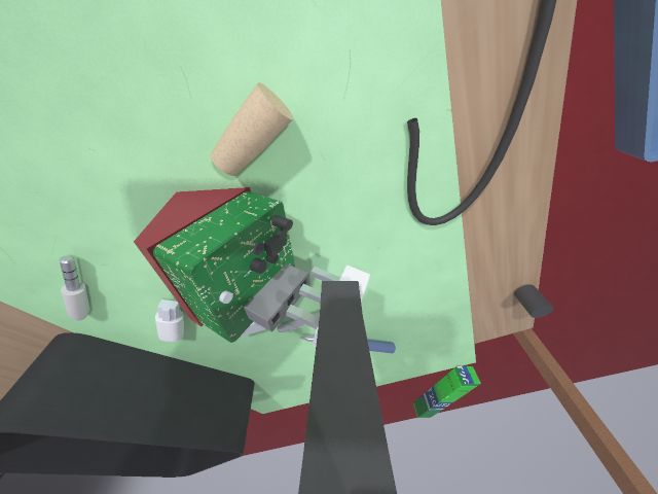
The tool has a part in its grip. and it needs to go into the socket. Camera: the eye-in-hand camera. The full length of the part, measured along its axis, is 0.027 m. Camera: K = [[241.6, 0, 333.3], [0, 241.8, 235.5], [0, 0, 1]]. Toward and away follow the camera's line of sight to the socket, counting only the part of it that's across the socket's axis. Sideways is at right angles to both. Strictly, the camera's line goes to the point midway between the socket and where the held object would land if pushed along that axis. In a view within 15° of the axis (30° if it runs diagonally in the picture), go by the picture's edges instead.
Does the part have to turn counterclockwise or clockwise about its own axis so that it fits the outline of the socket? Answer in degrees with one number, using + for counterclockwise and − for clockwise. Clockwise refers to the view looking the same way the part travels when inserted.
3
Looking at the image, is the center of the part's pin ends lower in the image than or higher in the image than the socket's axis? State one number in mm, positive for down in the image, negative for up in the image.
-7.0
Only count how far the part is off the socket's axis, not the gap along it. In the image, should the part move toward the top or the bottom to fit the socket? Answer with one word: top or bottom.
bottom
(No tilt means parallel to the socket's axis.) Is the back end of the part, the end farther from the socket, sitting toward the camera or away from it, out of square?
Away from it
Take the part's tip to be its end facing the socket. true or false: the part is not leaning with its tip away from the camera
true
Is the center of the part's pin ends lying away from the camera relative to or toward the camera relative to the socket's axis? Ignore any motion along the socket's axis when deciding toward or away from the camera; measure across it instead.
Toward
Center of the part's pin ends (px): (301, 288)
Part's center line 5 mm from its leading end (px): (311, 293)
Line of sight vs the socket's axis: 63°
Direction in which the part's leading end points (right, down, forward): [-0.92, -0.36, 0.16]
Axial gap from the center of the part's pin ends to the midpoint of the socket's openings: 10.6 mm
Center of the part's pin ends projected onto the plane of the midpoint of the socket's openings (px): (283, 280)
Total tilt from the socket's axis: 15°
